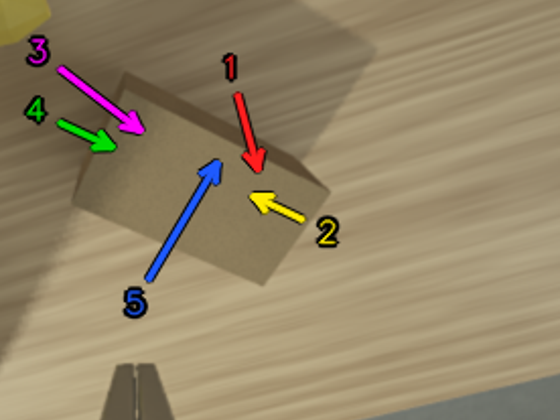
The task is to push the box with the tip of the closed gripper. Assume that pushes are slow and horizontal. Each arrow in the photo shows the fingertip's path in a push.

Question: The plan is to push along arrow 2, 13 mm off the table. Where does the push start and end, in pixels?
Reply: From [301, 219] to [254, 196]

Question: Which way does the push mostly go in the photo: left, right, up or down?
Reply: left

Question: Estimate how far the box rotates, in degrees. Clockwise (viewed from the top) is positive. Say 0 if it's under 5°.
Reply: 0
